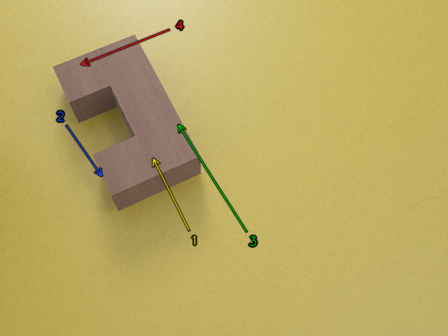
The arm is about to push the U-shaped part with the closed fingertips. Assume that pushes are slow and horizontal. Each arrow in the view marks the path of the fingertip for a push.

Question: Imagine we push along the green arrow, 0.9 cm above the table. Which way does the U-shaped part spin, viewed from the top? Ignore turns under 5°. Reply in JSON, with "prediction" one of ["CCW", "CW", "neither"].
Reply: {"prediction": "CCW"}
